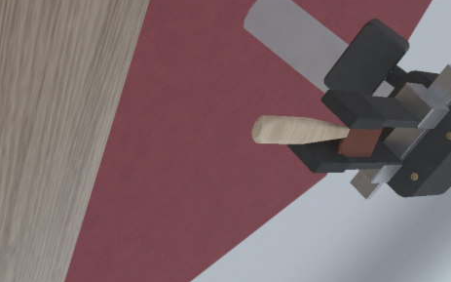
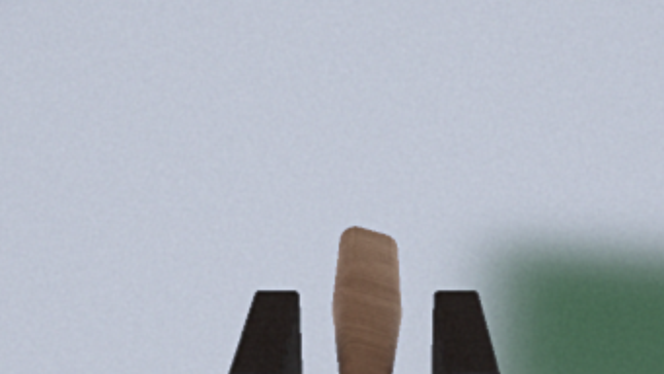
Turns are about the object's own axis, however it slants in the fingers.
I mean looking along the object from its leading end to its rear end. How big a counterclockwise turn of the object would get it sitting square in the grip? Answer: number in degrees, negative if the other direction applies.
-17

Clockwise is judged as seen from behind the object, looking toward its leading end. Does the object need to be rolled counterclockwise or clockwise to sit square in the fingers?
counterclockwise

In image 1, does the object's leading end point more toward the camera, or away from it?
toward

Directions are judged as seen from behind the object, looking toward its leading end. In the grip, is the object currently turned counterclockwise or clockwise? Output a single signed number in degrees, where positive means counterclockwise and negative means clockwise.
-17
